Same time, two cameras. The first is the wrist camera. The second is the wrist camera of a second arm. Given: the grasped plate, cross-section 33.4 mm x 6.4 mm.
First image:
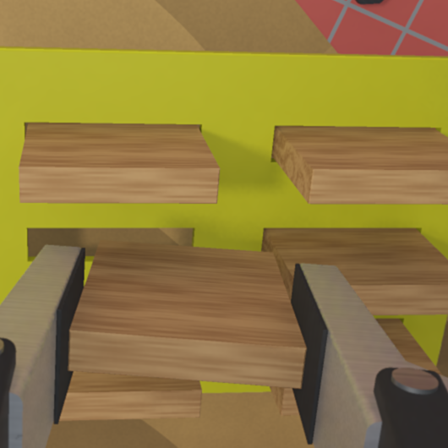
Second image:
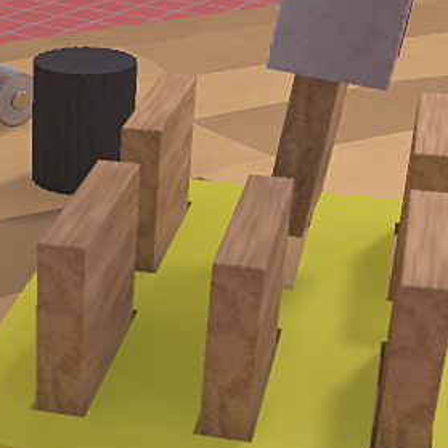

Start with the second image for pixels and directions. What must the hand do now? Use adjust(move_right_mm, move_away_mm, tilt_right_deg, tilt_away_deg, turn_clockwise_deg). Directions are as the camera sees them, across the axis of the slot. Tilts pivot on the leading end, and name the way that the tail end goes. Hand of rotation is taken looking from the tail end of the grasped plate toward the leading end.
adjust(-1.3, 13.9, -7, -7, -1)
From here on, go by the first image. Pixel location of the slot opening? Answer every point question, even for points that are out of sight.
(111, 244)
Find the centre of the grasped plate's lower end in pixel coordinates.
(185, 261)
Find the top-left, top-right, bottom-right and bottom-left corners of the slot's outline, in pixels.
(26, 227), (194, 227), (192, 261), (27, 261)
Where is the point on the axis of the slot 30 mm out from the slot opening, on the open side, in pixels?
(118, 320)
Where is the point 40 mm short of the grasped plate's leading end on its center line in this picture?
(185, 358)
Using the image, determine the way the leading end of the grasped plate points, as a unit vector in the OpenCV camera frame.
[0.05, -0.27, 0.96]
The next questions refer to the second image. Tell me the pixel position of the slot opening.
(280, 246)
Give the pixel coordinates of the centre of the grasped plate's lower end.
(292, 210)
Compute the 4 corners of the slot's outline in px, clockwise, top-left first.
(270, 209), (312, 213), (292, 289), (244, 284)
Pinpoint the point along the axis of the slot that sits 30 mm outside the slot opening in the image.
(299, 76)
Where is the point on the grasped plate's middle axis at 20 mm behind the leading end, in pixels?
(322, 85)
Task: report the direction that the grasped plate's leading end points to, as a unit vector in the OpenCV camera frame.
[-0.14, 0.91, 0.39]
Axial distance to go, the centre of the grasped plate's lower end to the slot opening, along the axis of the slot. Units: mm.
12.2 mm
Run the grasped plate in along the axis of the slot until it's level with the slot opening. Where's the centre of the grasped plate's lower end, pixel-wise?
(284, 279)
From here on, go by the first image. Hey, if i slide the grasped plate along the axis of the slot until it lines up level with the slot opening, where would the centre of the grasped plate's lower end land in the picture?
(177, 235)
